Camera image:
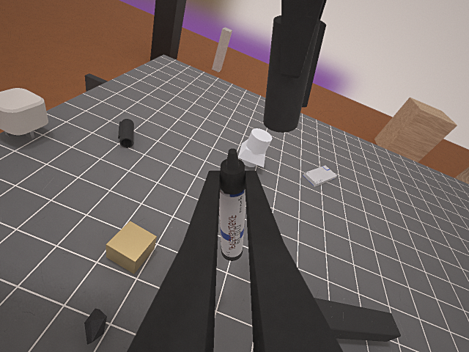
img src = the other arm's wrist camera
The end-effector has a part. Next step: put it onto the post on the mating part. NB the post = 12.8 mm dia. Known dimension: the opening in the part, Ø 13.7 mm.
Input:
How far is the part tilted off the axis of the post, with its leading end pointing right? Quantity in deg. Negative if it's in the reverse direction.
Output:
0

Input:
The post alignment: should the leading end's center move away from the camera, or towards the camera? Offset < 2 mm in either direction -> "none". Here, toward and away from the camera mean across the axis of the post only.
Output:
towards

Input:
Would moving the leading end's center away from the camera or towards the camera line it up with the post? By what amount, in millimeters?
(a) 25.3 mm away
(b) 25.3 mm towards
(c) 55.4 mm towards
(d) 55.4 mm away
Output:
b

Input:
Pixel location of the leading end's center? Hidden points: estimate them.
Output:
[280, 122]

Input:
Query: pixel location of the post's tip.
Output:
[232, 151]

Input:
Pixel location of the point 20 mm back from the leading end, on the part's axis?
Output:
[286, 84]

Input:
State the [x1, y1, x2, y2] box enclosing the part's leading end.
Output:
[263, 113, 297, 132]

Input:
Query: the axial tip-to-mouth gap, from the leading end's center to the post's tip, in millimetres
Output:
0.2 mm

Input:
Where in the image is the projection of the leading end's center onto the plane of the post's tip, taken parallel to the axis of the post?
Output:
[280, 123]

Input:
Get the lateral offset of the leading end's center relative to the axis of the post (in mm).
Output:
33.0 mm
